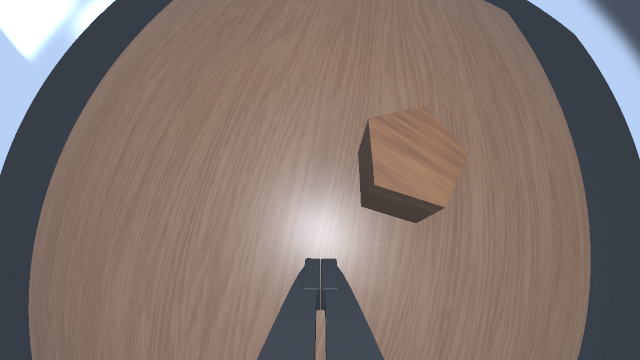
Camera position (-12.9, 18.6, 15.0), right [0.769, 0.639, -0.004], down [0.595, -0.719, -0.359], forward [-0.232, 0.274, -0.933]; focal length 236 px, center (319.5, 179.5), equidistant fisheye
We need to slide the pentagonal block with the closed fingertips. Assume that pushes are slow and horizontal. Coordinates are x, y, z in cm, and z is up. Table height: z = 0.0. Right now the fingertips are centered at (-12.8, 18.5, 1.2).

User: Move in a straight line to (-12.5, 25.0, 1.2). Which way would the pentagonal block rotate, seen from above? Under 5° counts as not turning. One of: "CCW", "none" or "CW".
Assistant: none

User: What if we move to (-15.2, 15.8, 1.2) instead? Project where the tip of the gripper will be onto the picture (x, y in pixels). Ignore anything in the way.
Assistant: (259, 275)

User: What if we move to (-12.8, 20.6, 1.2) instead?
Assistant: (343, 241)

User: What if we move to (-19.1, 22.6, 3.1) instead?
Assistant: (281, 140)

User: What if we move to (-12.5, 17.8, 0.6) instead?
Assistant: (316, 279)

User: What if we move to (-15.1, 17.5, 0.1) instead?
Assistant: (282, 257)
